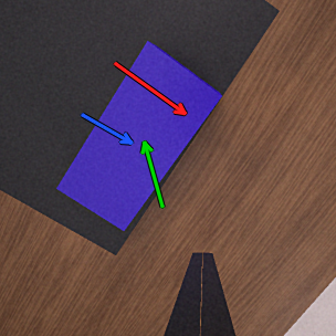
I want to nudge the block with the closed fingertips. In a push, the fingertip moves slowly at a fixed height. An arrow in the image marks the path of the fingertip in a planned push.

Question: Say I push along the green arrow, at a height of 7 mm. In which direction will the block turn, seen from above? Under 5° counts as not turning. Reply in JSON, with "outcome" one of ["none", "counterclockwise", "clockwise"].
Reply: {"outcome": "clockwise"}
